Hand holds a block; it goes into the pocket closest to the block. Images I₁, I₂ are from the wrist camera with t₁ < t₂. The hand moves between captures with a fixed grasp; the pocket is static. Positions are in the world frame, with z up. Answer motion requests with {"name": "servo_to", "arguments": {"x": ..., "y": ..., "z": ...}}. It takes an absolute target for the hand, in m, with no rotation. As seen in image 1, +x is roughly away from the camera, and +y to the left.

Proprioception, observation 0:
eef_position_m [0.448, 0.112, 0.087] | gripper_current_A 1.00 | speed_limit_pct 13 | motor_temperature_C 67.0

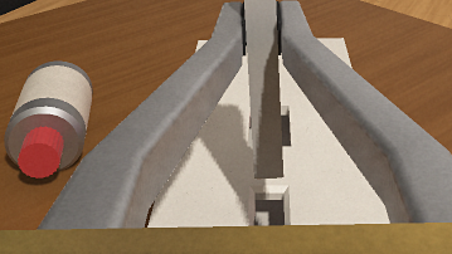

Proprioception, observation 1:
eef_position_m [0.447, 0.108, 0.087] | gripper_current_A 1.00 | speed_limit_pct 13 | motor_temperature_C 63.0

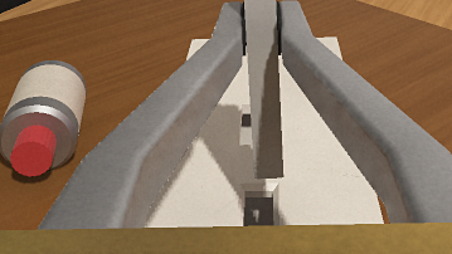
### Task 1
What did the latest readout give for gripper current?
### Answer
1.00 A

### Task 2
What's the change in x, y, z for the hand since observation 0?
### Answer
[-0.001, -0.004, 0.000]
